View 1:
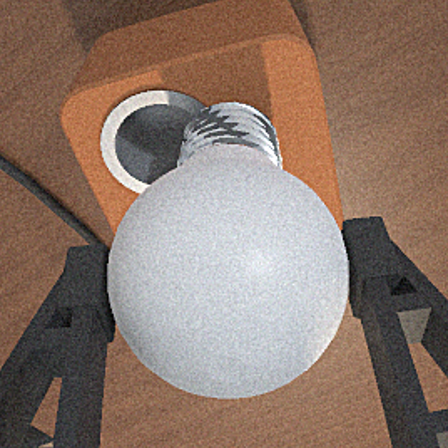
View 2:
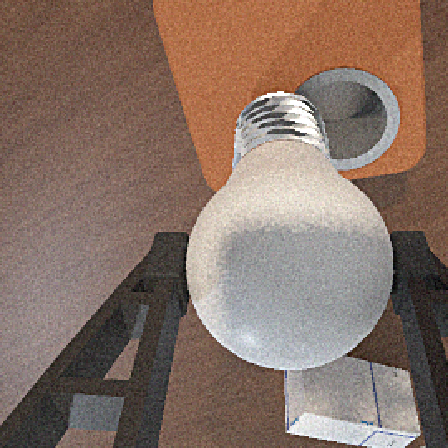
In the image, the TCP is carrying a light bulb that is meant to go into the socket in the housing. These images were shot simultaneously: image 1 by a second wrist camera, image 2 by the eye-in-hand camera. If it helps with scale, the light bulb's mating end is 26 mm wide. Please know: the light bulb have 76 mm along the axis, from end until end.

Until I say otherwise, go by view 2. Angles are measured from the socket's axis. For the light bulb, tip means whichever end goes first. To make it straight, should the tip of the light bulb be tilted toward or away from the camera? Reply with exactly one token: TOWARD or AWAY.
AWAY

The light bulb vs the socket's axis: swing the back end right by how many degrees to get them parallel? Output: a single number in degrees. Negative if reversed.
-1
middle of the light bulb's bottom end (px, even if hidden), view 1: [230, 144]
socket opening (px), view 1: [162, 147]
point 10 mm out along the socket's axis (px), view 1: [159, 167]
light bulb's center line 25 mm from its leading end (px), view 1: [229, 193]
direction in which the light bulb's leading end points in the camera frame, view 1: [-0.01, -0.57, 0.82]
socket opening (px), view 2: [342, 121]
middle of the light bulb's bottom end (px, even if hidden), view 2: [279, 127]
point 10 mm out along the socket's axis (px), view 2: [346, 138]
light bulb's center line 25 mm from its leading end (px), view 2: [283, 181]
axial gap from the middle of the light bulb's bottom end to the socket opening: 2 mm
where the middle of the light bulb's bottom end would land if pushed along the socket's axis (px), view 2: [279, 123]
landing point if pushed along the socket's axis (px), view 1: [229, 139]

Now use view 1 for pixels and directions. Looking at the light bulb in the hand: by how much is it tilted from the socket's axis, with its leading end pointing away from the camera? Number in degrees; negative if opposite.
4

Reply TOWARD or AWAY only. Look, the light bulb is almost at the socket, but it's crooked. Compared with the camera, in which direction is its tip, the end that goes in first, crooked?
AWAY

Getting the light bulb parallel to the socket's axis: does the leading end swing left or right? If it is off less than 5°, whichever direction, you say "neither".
neither
